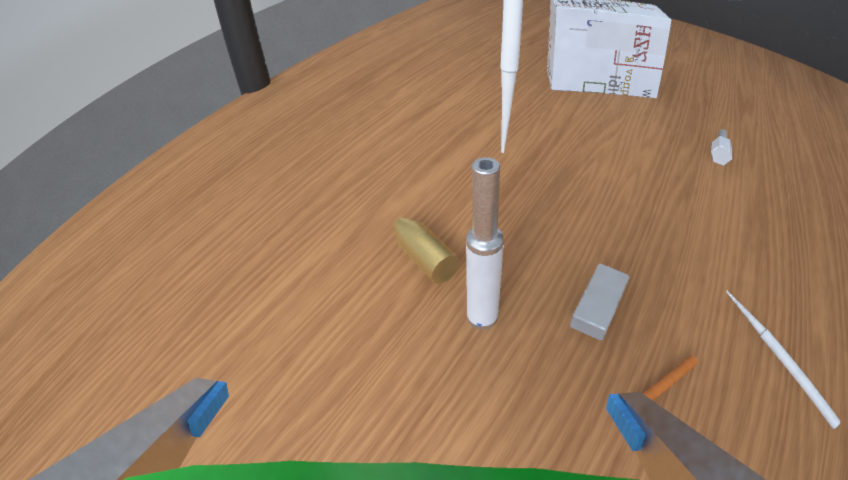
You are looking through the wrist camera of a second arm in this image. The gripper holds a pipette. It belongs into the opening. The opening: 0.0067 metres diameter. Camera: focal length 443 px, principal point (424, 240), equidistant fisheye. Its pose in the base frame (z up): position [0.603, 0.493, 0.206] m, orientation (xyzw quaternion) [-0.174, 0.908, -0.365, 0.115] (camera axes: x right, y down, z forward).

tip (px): (502, 151)
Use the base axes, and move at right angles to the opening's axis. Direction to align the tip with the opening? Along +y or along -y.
+y
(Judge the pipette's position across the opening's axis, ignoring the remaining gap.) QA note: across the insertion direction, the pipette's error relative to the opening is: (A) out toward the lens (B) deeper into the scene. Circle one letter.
B
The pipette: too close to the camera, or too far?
Too far
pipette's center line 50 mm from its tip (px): (511, 35)
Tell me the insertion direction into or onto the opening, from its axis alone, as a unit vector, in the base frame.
[0.00, 0.00, -1.00]
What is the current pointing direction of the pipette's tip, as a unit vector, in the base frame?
[0.05, -0.03, -1.00]
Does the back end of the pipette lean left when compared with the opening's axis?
no
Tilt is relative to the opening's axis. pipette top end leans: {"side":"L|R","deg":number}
{"side":"R","deg":2.5}
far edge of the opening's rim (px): (486, 159)
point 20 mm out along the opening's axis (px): (486, 120)
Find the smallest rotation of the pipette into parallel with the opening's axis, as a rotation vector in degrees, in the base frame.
[1, 3, 0]
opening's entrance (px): (486, 164)
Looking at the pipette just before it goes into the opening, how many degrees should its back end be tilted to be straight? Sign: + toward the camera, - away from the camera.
-2.2°
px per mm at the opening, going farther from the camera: 1.5
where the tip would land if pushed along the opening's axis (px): (502, 155)
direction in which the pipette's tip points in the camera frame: [0.04, 0.67, 0.74]
